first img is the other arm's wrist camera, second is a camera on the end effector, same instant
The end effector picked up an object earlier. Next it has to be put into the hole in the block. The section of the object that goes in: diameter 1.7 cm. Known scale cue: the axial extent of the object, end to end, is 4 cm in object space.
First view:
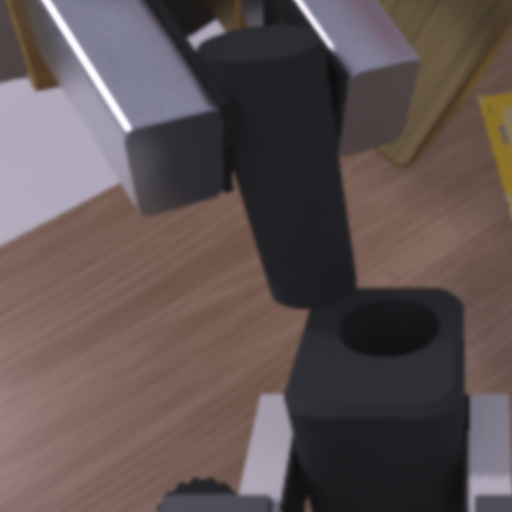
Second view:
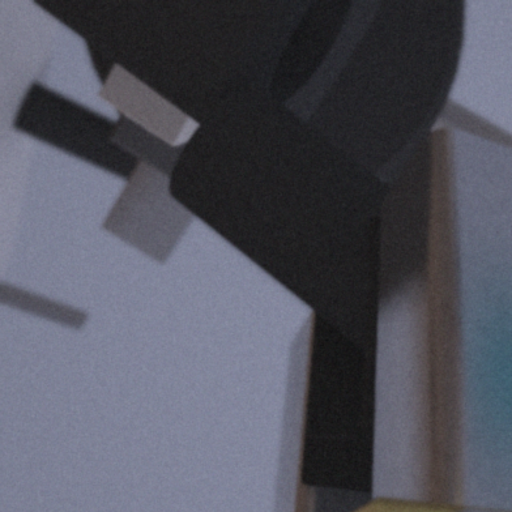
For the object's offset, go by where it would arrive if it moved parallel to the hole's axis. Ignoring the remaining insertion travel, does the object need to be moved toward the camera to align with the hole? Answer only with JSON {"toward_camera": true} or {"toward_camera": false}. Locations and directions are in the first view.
{"toward_camera": true}
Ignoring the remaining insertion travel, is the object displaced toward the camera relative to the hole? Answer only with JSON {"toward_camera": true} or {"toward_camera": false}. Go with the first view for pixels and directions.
{"toward_camera": false}
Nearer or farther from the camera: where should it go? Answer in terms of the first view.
nearer
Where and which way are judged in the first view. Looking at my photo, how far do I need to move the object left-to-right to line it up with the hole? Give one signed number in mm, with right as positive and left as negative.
+12.1 mm
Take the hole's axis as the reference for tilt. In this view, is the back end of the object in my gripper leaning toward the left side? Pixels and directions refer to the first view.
Yes
